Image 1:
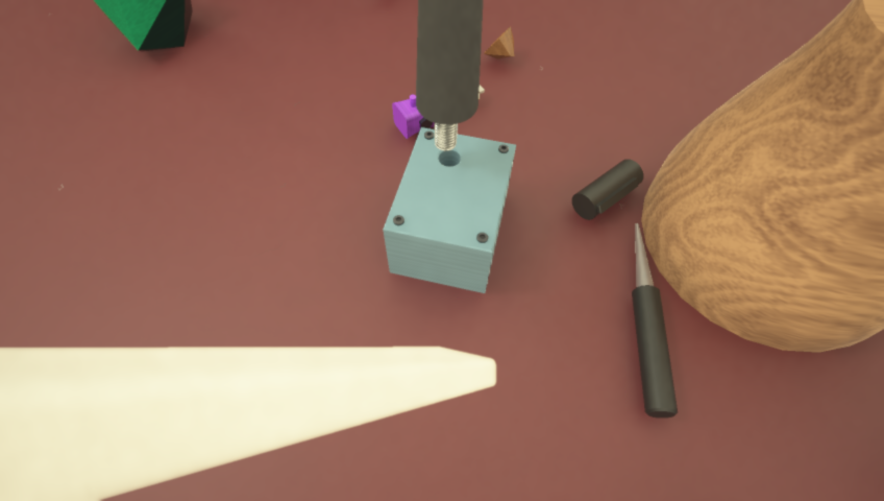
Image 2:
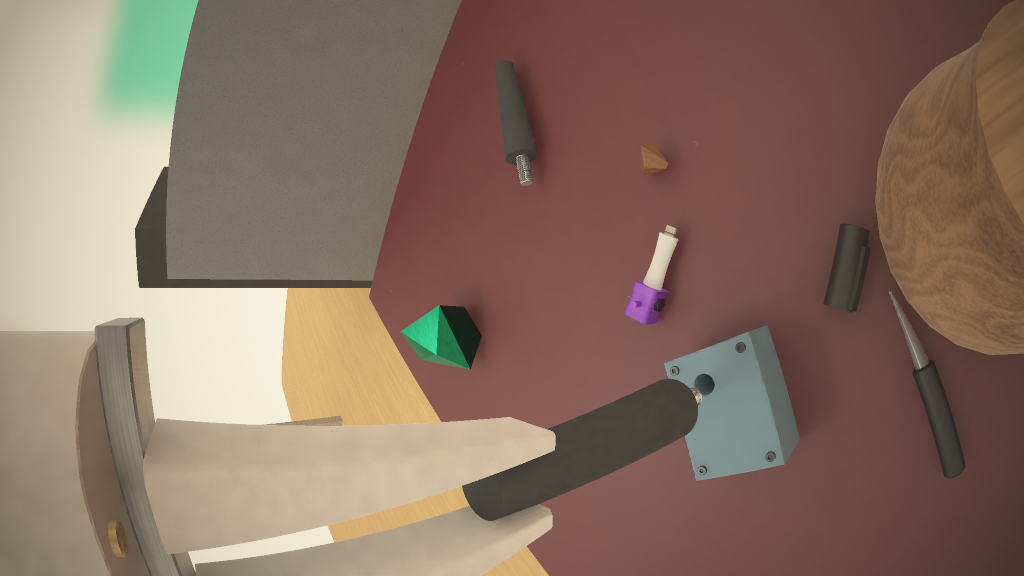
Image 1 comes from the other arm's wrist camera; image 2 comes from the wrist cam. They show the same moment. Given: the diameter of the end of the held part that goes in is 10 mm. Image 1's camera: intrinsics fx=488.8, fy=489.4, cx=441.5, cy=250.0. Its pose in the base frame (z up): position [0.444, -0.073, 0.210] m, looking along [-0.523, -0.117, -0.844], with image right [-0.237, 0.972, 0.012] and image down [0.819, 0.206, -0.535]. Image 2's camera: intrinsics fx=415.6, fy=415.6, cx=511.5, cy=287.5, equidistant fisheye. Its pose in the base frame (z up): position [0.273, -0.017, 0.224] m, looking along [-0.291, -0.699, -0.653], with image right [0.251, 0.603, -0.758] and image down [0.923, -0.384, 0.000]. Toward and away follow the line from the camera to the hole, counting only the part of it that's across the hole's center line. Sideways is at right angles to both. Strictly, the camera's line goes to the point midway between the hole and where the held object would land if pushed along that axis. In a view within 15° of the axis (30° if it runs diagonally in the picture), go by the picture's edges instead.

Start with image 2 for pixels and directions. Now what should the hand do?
Shift the held part 3 mm toward the top of the picture and 2 mm to the near side. Then guide it straight in.
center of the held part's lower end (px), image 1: (445, 143)
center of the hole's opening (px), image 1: (449, 157)
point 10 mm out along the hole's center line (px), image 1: (450, 141)
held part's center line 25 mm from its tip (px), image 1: (447, 99)
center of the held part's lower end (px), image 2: (693, 397)
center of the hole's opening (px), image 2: (703, 384)
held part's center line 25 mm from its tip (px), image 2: (668, 410)
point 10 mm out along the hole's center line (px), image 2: (695, 389)
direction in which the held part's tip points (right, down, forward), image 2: [0.75, 0.00, 0.66]
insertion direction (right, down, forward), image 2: [0.76, 0.00, 0.65]
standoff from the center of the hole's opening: 12 mm
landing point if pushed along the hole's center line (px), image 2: (703, 392)
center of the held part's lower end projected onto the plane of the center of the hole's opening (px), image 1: (445, 161)
